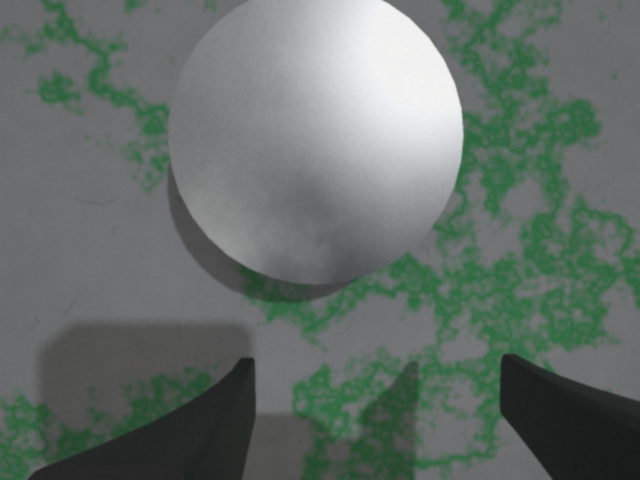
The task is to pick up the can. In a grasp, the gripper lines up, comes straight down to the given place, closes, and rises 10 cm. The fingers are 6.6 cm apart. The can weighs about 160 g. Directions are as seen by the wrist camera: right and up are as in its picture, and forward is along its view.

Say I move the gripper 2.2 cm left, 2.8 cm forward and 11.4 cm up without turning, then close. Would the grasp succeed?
No.
